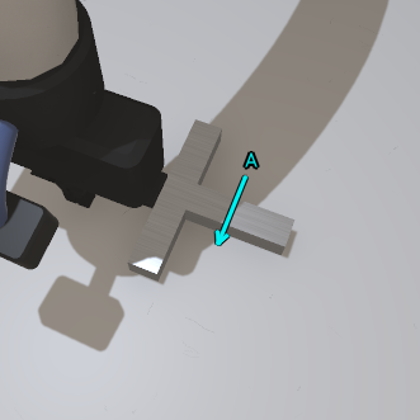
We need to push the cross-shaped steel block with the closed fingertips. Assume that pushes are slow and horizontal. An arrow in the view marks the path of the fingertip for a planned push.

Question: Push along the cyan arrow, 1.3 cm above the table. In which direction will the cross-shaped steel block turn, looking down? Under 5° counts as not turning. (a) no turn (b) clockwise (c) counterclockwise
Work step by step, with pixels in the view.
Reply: The push goes from (245, 177) to (218, 243).
In the view, it goes mostly down.
The center of mass is at (177, 196).
The push's line passes right of the center of mass.
Pushing down, right of the center of mass, turns it clockwise.
Answer: b
